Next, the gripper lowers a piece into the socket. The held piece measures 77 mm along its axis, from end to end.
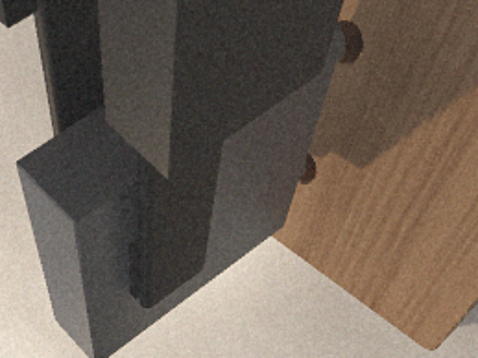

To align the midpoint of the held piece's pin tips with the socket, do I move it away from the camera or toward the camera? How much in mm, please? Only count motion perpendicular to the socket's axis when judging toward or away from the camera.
Away, 3 mm

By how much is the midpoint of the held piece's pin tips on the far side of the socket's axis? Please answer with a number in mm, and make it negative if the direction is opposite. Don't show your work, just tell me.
-3
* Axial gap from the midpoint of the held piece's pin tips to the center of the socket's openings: 5 mm
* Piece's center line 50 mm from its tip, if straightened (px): [170, 210]
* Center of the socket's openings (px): [320, 111]

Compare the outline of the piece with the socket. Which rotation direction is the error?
Clockwise
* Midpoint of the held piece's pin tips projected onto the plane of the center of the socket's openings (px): [325, 95]
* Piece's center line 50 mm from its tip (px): [155, 216]
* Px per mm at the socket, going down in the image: 4.1

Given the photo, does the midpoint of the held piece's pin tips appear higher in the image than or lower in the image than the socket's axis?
Higher

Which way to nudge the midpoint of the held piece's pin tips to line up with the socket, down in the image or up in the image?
Down

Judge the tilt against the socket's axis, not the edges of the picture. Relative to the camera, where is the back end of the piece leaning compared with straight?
Away from the camera

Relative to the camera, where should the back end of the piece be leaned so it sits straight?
Toward the camera
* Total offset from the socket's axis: 4 mm
